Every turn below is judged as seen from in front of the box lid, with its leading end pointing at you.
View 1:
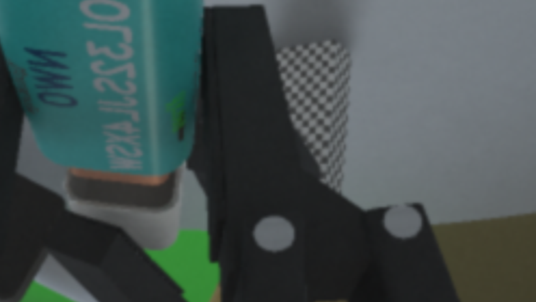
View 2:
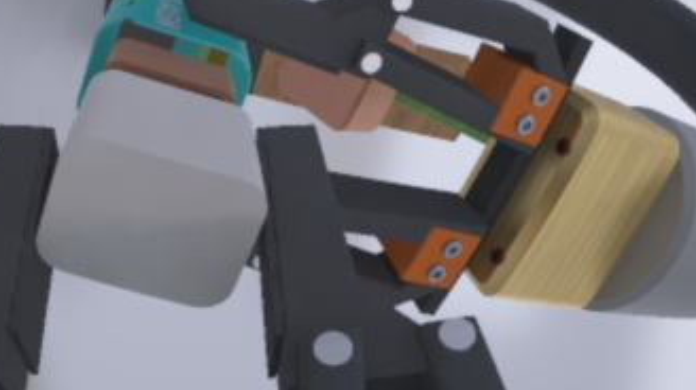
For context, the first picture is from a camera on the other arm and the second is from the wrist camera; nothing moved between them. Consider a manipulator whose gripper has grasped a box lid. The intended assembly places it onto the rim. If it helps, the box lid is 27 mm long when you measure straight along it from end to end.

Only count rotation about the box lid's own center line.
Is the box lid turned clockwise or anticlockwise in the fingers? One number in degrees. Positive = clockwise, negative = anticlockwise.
-18
